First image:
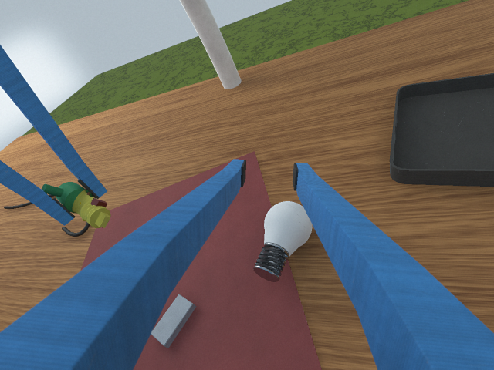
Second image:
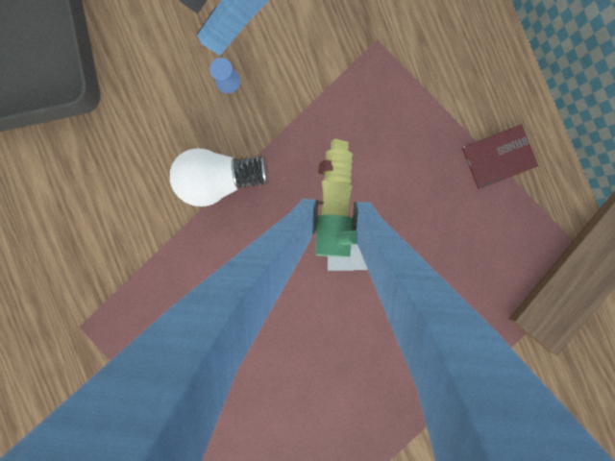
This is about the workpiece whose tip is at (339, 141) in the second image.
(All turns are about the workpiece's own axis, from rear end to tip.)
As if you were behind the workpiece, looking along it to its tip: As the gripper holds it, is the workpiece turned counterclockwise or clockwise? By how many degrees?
Clockwise, 27 degrees

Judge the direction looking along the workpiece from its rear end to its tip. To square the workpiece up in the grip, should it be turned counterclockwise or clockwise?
Counterclockwise

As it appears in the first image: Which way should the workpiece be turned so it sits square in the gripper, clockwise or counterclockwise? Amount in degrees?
Clockwise, 27 degrees
